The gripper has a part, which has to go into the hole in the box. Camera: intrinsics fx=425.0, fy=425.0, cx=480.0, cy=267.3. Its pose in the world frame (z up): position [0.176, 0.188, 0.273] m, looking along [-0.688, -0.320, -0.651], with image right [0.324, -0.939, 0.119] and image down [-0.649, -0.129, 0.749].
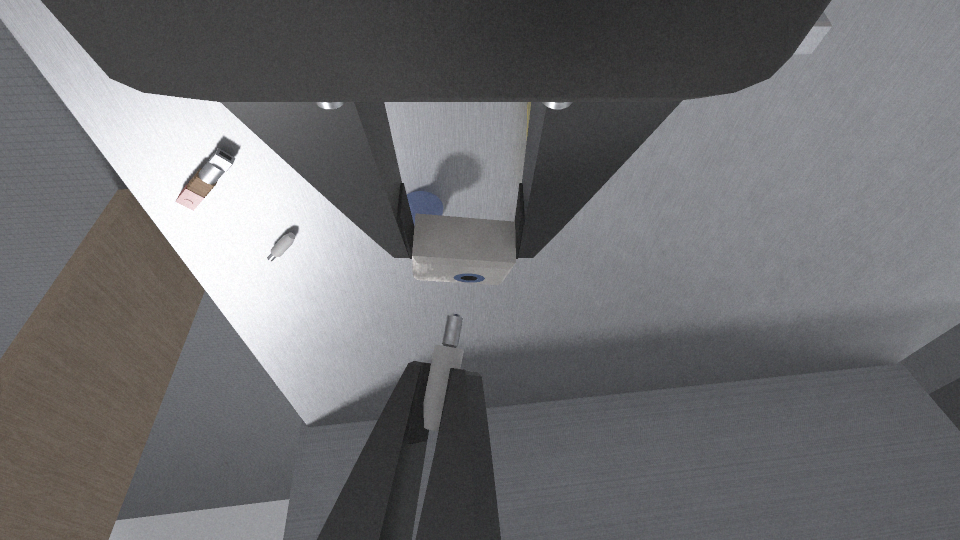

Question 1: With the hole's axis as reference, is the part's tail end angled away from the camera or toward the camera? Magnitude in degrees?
6 degrees away
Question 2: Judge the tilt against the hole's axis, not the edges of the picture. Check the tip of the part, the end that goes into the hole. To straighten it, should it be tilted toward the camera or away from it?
Away from it
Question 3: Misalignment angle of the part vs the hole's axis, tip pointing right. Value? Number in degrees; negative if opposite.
8
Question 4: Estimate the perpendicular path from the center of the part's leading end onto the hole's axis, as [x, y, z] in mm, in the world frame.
[2.7, -3.4, 1.2]
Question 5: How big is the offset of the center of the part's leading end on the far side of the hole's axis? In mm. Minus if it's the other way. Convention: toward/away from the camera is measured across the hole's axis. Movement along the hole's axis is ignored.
1.8
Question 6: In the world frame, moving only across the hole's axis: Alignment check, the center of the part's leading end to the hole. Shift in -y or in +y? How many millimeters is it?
3.4 mm -y
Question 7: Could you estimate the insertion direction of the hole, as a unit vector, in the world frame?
[0.41, 0.00, -0.91]
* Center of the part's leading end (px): (455,314)
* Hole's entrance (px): (469,278)
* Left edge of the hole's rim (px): (460,277)
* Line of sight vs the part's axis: 84 degrees
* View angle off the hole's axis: 73 degrees
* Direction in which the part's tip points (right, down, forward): [0.17, -0.96, 0.22]
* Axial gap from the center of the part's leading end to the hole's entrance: 12.4 mm
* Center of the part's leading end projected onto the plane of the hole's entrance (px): (457,279)
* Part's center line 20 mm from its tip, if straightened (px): (452,375)
